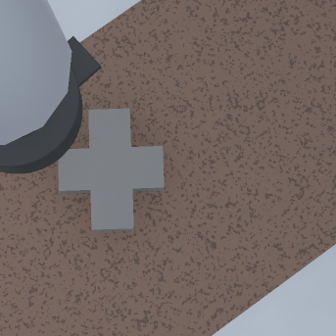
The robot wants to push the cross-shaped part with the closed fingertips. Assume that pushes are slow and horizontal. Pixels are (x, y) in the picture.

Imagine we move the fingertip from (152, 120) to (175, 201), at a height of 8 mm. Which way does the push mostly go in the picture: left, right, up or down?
down

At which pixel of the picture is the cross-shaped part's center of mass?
(111, 170)

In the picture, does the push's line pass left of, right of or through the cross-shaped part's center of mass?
Right of it

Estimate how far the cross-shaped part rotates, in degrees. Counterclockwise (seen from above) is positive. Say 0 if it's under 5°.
-44
